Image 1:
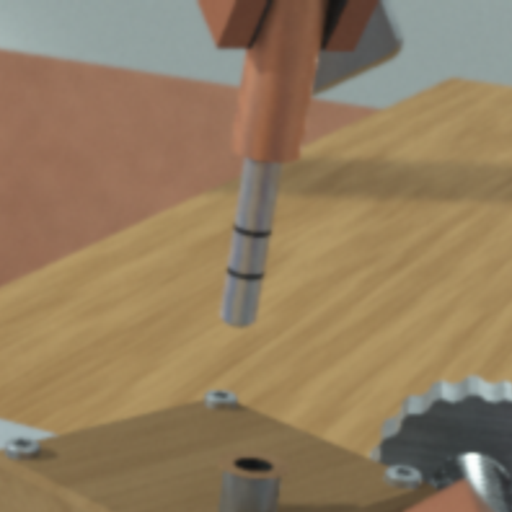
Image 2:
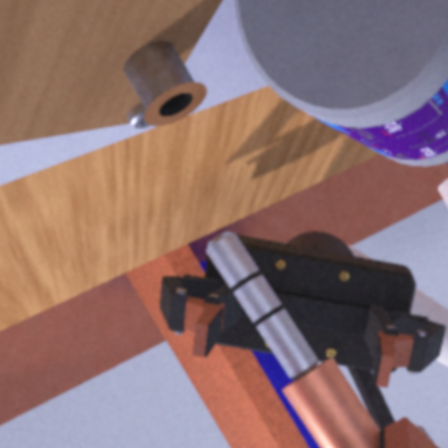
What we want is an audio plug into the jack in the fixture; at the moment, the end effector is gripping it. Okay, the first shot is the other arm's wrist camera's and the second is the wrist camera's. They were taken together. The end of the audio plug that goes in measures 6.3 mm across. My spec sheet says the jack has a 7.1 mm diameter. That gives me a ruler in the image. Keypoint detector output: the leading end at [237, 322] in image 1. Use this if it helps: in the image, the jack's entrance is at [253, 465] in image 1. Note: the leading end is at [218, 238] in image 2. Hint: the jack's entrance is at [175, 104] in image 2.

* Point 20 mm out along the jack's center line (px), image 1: [267, 357]
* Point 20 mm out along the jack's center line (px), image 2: [231, 198]
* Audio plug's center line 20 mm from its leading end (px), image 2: [277, 329]
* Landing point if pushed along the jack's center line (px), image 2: [147, 119]
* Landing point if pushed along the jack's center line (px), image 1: [220, 459]

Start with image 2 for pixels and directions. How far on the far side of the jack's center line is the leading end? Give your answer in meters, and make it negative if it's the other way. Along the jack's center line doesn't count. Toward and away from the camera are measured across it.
-0.0005

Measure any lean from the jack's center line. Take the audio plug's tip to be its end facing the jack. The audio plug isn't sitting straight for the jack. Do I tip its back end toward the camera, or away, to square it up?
Toward

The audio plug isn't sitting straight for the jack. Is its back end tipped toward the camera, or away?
Away

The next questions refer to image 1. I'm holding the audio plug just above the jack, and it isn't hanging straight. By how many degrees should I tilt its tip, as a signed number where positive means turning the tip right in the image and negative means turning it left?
2.4°

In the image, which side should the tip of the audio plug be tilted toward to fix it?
Right
